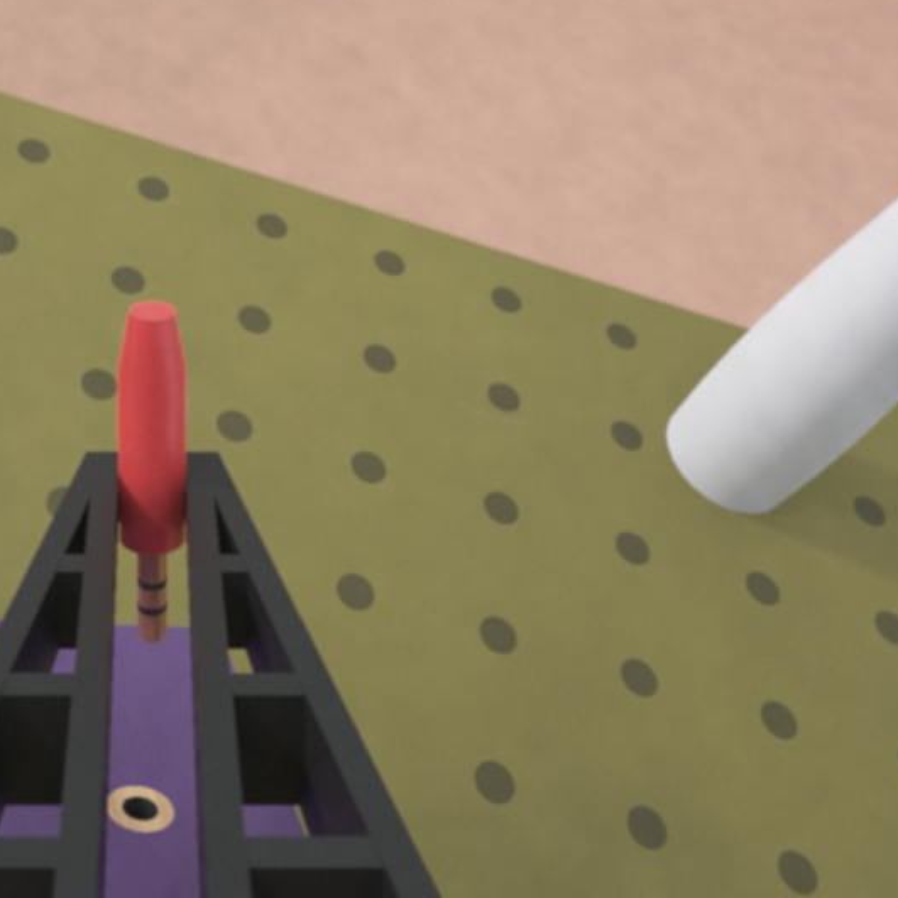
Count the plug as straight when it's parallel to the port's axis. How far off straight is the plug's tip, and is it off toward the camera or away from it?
7°, away from the camera
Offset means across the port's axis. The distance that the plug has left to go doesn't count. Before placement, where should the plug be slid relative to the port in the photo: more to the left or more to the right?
It should be slid more to the right.
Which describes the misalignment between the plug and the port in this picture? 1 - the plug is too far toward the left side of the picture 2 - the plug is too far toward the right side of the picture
1
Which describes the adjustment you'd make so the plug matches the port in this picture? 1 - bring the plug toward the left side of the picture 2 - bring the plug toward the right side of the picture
2
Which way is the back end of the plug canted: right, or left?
It's canted left.
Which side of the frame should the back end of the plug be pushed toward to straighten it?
Right
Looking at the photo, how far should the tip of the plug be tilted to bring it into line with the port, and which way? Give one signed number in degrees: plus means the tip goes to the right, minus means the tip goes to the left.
-8°
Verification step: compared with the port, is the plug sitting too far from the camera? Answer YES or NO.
YES
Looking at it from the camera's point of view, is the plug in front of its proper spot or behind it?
behind
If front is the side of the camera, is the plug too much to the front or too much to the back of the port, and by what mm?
Too much to the back, 17.0 mm.
